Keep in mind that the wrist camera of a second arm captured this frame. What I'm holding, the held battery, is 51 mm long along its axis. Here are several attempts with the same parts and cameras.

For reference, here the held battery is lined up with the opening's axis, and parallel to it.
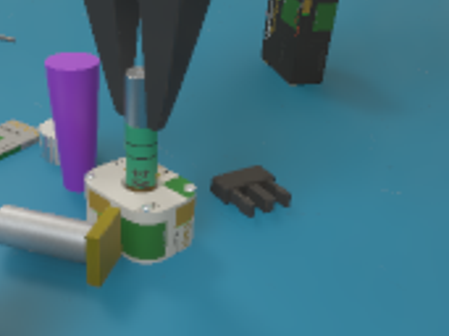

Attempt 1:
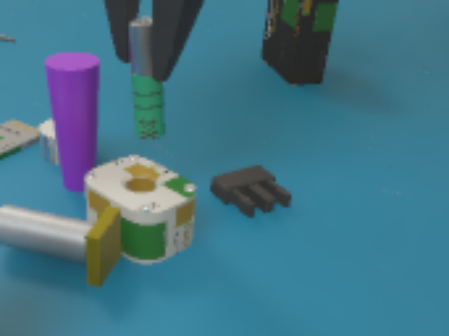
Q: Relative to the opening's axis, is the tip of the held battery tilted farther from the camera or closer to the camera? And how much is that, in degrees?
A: 6° closer
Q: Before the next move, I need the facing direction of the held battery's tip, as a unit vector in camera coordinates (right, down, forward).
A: [0.07, 0.83, 0.56]

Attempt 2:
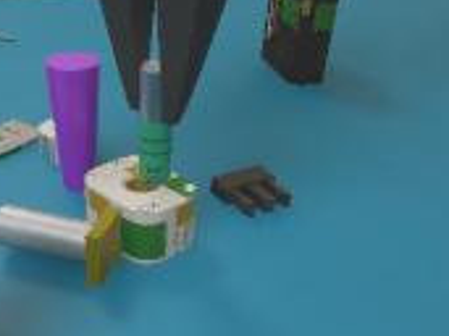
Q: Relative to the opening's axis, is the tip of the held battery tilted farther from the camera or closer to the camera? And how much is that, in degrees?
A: 1° closer
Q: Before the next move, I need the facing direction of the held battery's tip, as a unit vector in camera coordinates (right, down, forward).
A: [0.00, 0.78, 0.63]

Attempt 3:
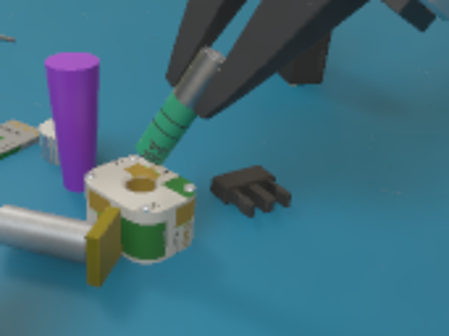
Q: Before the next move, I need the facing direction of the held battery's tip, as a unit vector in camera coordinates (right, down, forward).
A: [-0.52, 0.65, 0.55]

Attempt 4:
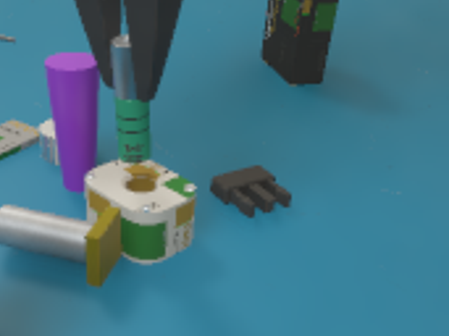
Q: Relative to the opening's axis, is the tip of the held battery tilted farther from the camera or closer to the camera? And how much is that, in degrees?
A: 2° farther
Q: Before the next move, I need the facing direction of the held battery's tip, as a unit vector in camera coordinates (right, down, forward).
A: [0.06, 0.75, 0.66]

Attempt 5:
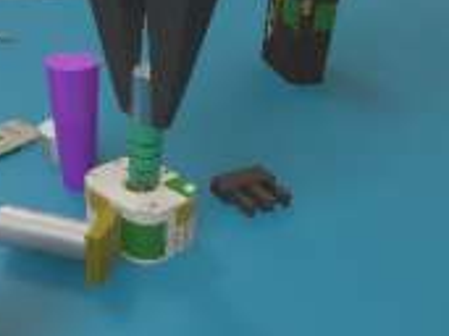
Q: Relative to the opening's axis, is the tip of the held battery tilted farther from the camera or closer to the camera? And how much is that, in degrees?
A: 1° closer
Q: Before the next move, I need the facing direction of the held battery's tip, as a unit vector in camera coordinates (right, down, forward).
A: [-0.03, 0.78, 0.63]

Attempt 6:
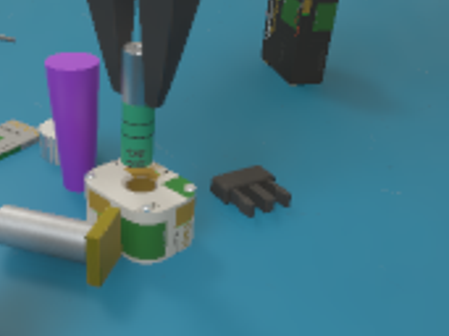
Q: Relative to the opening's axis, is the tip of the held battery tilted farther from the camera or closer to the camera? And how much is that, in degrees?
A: 1° farther
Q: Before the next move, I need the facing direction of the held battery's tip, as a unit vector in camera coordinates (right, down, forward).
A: [-0.02, 0.75, 0.66]

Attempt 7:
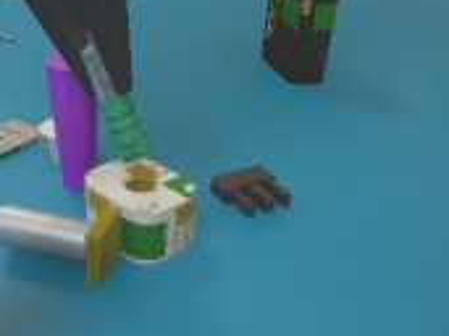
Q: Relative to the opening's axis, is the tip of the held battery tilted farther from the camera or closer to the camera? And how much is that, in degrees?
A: 9° closer
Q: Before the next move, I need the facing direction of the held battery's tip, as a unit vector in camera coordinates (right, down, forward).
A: [0.34, 0.81, 0.48]
